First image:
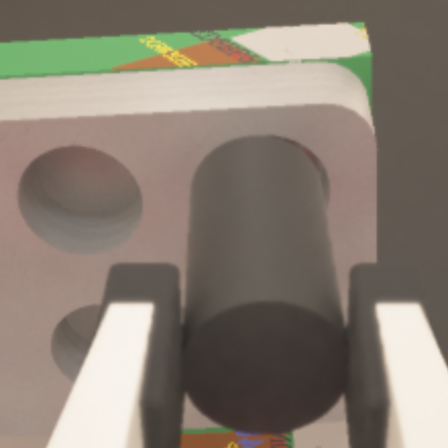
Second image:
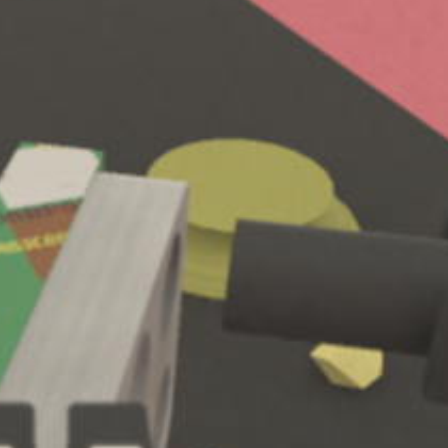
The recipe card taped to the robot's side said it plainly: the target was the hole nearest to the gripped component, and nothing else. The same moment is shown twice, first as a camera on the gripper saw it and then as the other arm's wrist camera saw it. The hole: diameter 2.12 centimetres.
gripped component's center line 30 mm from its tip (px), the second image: (398, 294)
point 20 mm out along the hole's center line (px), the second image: (277, 303)
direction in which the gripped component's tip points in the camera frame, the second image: [-0.98, -0.14, 0.16]
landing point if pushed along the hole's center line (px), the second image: (170, 267)
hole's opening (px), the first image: (267, 192)
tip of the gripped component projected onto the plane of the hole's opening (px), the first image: (256, 163)
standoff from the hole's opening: 10.7 mm
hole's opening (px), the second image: (170, 288)

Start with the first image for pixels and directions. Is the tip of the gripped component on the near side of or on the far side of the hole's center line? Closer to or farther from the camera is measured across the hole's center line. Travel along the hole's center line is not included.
near side

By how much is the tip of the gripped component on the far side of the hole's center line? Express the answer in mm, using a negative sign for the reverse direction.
-5.4
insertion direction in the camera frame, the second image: [-0.97, -0.16, 0.19]
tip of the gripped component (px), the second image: (229, 275)
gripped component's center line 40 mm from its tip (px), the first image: (265, 352)

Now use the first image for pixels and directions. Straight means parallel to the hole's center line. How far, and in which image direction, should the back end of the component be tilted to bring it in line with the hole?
2° to the left

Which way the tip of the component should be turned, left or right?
It should be turned to the right.

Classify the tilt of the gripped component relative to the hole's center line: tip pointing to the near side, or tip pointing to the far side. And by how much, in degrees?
0°
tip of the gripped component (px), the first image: (256, 195)
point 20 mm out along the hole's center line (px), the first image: (267, 256)
